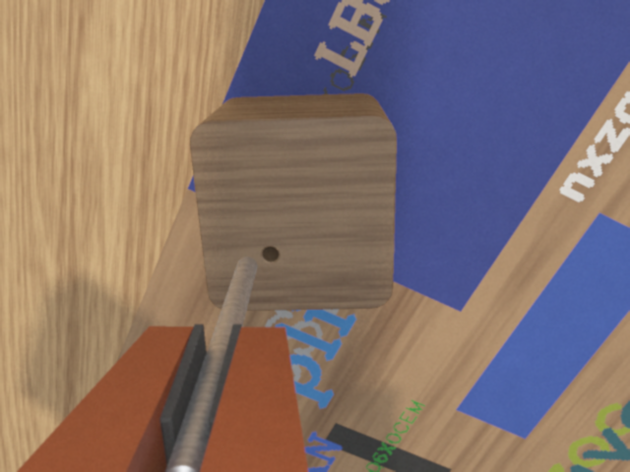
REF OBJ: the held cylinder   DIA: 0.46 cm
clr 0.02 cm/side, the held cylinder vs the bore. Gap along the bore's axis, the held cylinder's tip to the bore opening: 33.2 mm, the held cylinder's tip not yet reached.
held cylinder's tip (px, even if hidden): (247, 264)
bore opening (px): (270, 254)
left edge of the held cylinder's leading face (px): (240, 263)
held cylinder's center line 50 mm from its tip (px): (205, 406)
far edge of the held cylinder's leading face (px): (245, 271)
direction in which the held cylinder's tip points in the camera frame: [0.00, -0.35, 0.94]
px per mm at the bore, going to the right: 3.4
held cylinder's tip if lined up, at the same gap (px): (256, 312)
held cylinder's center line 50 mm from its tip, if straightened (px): (199, 415)
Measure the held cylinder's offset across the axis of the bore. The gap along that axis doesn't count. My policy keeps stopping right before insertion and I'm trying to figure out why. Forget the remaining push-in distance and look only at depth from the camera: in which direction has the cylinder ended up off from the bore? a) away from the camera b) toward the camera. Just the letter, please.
b
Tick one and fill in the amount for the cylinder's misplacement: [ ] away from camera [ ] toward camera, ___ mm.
Toward camera, 11.4 mm
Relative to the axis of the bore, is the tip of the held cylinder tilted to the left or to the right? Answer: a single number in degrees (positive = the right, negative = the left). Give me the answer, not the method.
0
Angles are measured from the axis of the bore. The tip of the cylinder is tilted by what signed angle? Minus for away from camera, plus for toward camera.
-2°
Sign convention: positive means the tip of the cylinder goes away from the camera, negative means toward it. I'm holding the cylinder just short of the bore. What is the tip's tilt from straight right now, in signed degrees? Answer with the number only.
2
